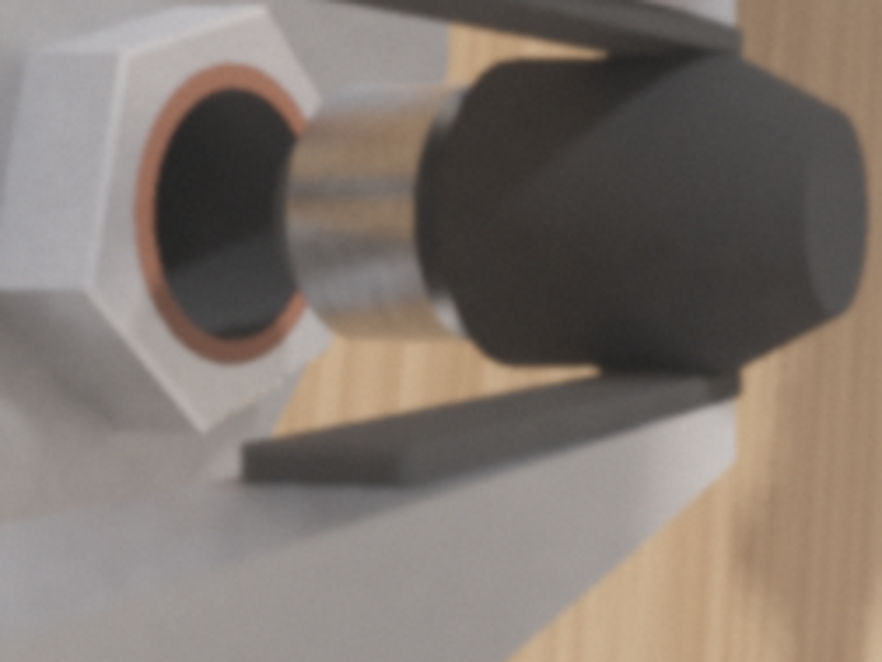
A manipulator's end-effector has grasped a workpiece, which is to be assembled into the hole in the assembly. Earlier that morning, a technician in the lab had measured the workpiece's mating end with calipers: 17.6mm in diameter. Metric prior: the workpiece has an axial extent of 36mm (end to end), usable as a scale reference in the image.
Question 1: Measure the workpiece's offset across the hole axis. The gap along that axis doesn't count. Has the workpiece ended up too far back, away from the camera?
No
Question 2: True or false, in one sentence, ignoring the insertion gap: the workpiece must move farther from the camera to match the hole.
True, it must move farther from the camera.
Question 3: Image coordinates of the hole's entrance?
[238, 214]
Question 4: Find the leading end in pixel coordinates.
[329, 213]
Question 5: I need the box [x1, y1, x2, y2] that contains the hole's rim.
[151, 87, 314, 341]
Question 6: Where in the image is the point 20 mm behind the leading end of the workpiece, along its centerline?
[602, 213]
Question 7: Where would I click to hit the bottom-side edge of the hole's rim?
[238, 341]
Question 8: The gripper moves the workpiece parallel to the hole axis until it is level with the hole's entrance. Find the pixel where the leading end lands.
[202, 213]
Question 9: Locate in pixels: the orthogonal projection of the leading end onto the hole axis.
[361, 214]
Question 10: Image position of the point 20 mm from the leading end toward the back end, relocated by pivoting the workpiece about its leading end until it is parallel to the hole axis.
[602, 213]
